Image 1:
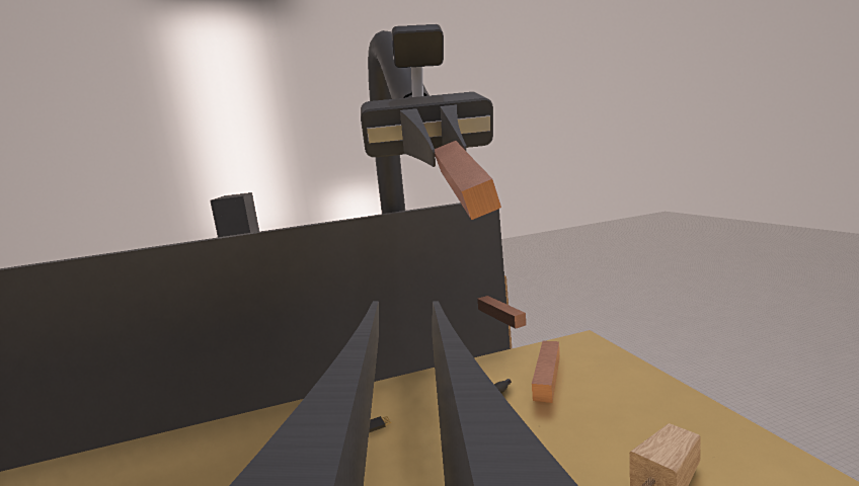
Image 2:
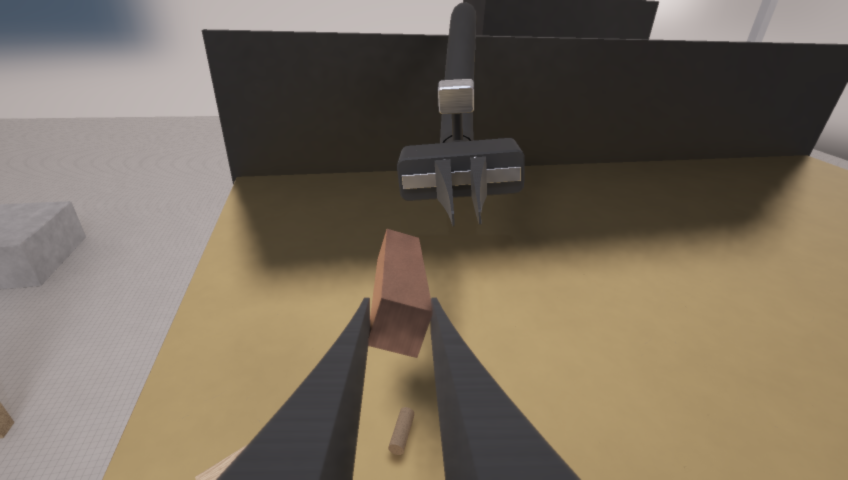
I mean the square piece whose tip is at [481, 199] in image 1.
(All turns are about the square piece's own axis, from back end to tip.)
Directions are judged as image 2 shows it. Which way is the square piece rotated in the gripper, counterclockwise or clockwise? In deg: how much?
clockwise, 16 degrees
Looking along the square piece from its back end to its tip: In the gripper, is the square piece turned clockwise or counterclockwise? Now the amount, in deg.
clockwise, 16 degrees
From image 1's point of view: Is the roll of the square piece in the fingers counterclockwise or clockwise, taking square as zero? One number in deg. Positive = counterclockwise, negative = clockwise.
16
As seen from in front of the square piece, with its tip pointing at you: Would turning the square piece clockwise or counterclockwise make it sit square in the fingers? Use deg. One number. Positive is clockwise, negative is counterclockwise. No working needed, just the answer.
16
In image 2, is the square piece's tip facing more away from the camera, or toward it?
away
